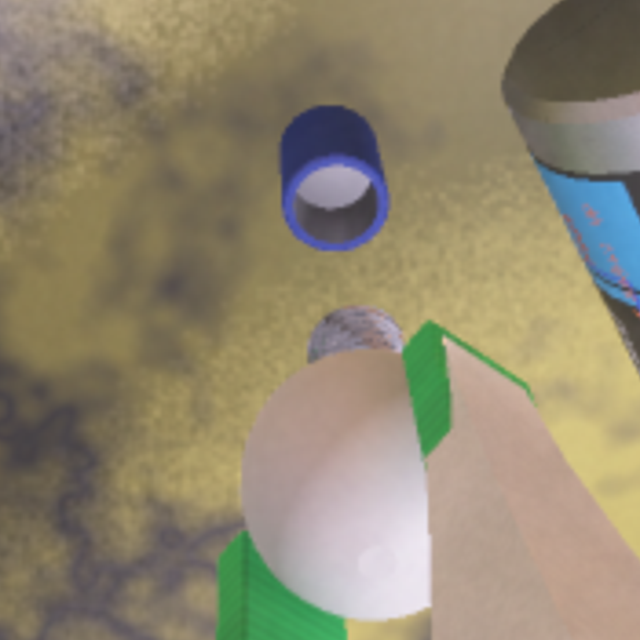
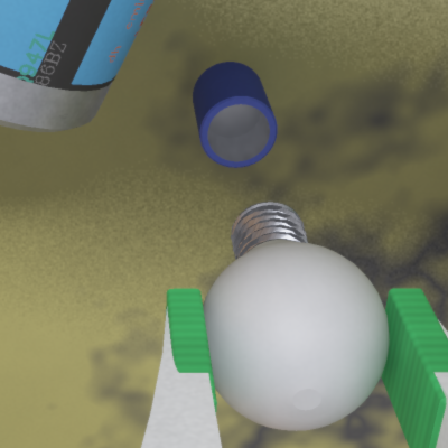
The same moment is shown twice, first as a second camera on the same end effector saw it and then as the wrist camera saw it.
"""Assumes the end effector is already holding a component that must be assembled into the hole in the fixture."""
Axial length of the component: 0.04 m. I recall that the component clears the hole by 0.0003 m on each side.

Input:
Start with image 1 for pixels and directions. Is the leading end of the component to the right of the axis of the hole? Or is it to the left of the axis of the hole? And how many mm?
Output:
0 mm
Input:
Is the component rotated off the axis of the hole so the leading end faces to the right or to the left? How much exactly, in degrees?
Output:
right, 1°
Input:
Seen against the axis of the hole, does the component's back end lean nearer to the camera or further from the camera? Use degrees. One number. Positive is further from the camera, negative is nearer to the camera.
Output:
-2
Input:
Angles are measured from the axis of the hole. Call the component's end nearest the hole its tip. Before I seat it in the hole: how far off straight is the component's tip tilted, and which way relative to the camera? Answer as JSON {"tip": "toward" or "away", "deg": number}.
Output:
{"tip": "away", "deg": 2}
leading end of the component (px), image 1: [356, 347]
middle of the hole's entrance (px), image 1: [336, 205]
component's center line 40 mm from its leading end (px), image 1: [377, 562]
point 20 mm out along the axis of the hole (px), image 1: [345, 269]
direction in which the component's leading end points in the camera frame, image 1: [-0.02, -0.29, 0.96]
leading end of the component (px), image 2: [266, 230]
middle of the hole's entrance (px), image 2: [238, 133]
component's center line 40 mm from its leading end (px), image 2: [306, 398]
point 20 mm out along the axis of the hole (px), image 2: [251, 178]
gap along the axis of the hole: 39 mm
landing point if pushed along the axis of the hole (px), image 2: [238, 132]
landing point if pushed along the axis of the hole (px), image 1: [337, 205]
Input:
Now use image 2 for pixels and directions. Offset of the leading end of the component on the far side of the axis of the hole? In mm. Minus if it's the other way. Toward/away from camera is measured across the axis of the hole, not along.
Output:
0
